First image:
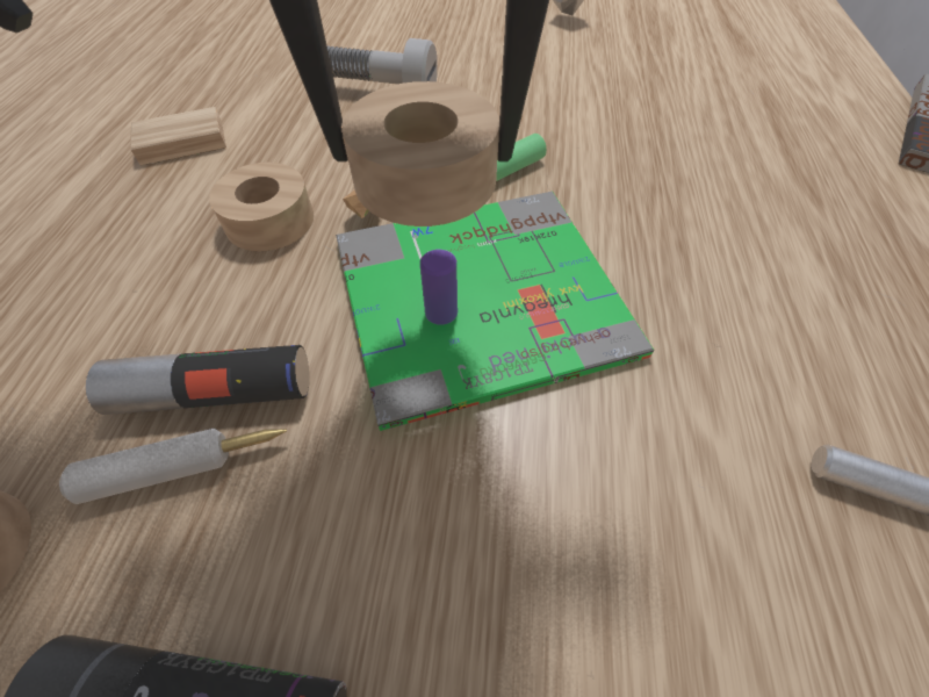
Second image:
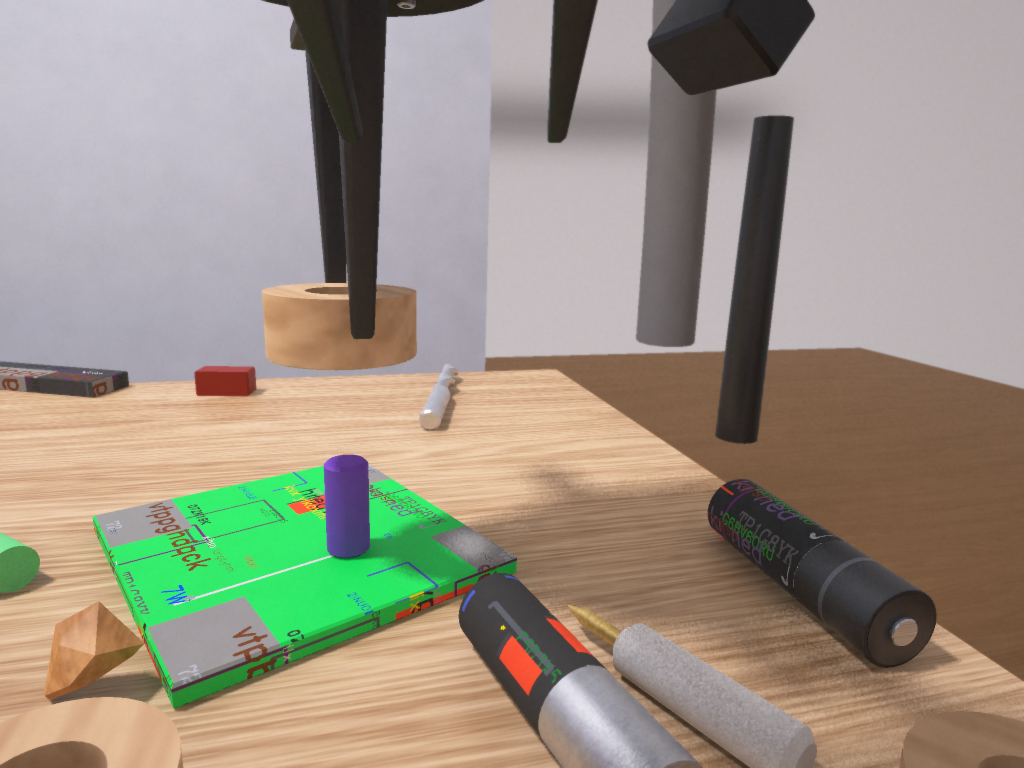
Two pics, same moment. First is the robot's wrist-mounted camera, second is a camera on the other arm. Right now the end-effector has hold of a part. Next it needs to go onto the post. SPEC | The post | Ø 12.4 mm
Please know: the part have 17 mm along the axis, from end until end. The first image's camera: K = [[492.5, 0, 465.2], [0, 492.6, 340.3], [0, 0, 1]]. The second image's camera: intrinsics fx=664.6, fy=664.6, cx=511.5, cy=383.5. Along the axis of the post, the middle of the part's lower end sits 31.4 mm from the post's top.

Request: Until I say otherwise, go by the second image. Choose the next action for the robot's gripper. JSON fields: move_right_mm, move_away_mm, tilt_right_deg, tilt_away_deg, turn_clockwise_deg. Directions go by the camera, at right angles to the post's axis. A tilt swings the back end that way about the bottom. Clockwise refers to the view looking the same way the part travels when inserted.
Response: {"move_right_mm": -0.2, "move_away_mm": 2.1, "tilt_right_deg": 0, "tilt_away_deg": 0, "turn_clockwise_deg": 0}
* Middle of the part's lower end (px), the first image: [425, 179]
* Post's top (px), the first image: [438, 260]
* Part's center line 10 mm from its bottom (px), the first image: [423, 147]
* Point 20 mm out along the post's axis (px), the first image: [435, 212]
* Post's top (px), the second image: [346, 460]
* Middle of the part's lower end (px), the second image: [343, 354]
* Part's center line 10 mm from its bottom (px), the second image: [342, 317]
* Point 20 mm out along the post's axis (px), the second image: [343, 392]
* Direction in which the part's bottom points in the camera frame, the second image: [-0.03, 0.97, 0.24]
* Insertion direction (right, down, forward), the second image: [-0.03, 0.97, 0.24]
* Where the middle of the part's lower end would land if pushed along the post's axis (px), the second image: [346, 463]
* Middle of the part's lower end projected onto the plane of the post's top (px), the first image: [431, 260]
